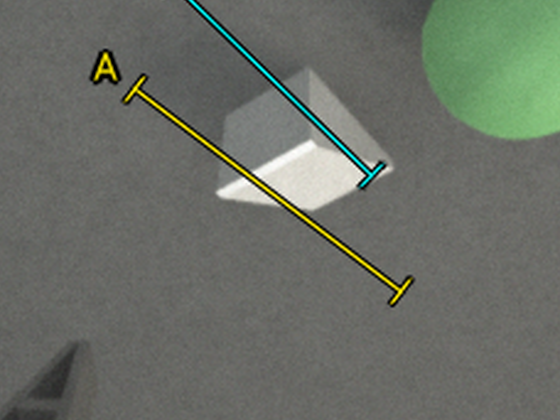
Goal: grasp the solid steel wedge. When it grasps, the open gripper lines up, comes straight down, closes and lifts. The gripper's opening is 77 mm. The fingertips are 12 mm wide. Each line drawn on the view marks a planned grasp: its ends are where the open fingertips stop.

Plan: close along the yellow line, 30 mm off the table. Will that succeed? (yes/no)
no
